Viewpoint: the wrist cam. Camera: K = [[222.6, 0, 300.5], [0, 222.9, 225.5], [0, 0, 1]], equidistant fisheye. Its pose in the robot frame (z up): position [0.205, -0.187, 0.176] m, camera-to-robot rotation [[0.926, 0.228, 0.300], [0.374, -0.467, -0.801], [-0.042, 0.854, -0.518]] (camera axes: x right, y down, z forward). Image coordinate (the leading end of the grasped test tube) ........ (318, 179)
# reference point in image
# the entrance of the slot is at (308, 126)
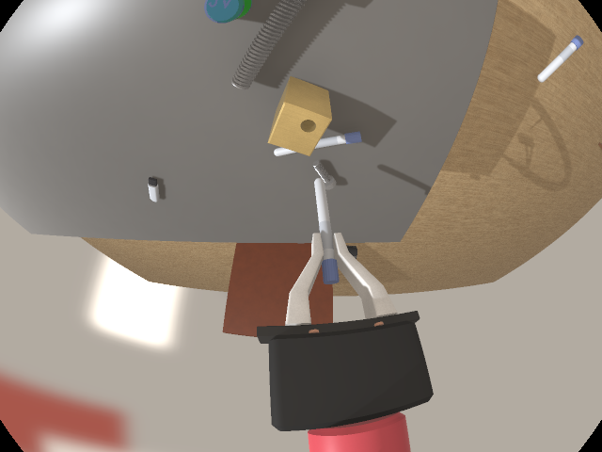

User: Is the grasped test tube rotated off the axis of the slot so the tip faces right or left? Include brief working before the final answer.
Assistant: Tip at (318, 179)
50 mm back along its center line: (325, 233)
If it were straight, that would be at (319, 231)
The difference has a component of 6.9 px right
At about 1.43 px/mm, that's 6.9 / 1.43 = 4.8 mm
Its tail end leans asin(4.8 / 50) = 6° that way, so its tip points left
So: left
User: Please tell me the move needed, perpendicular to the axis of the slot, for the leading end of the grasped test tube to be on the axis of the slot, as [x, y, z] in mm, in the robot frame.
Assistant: [-28.4, 44.0, 0.0]
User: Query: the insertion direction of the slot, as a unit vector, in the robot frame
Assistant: [0.00, 0.00, -1.00]
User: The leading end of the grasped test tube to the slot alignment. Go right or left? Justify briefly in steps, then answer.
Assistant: Tip at (318, 179), slot at (308, 126)
Gap along the axis ≈ 0.2 mm
Pushed straight in, it lands at (318, 178)
Its miss has a component of 10.6 px right
Scale that way ≈ 1.35 px/mm
Offset = 10.6 / 1.35 = 7.9 mm
So: left
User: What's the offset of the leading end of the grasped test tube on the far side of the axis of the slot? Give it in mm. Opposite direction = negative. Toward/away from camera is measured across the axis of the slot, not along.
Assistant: 51.8
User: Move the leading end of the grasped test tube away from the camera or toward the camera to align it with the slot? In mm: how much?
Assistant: toward, 51.8 mm
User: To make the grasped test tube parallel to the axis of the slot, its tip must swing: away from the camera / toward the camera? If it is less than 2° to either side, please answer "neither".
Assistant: away
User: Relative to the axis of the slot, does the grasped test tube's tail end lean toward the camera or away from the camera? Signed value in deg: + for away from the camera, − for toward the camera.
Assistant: 2
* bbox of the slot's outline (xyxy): [300, 119, 316, 132]
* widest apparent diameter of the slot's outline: 15 px
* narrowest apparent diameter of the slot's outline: 12 px
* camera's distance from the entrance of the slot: 15.2 cm
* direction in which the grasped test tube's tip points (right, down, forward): [-0.06, -0.87, 0.48]
